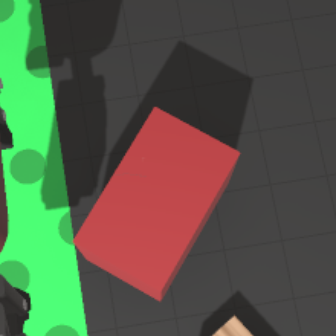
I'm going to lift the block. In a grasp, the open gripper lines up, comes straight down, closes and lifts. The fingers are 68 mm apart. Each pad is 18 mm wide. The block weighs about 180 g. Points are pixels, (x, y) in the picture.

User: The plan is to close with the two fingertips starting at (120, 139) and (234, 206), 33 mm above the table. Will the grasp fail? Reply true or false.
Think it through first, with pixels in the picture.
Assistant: Way in: clear.
The fingers overlap it by 21 mm from their tips.
Width at the pads: 47 mm
Once gripped, the pads press on it head-on.
Weight: about 180 g
Center of mass: (157, 210), 20 mm horizontally from the middle of where it's gripped
The pads can hold that.
Answer: false
